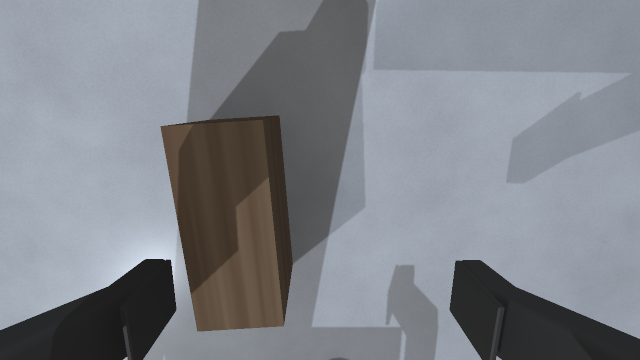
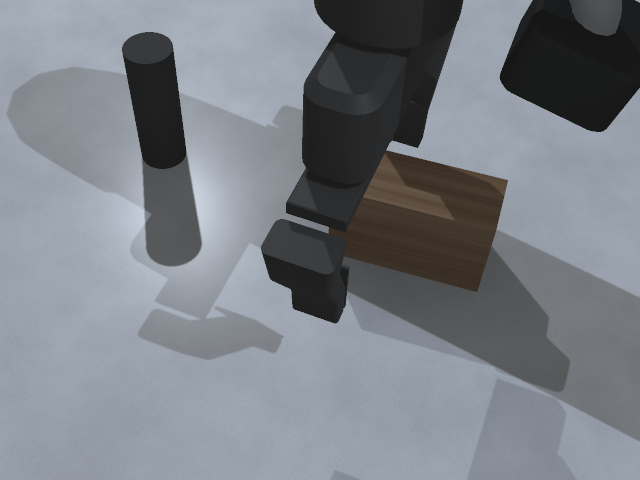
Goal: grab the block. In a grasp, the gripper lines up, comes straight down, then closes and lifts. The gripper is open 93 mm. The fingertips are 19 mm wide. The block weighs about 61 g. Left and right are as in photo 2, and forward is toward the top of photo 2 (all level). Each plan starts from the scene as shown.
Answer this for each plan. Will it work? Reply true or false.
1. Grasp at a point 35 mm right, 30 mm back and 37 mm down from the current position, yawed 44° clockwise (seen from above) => false
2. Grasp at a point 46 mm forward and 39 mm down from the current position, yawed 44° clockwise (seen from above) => false
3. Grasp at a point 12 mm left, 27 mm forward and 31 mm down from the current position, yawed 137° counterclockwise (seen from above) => false
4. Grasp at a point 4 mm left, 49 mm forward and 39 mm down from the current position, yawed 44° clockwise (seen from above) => false
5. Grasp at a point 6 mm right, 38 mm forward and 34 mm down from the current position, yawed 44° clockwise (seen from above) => false
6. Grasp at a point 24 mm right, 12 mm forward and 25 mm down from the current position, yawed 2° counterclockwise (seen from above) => true
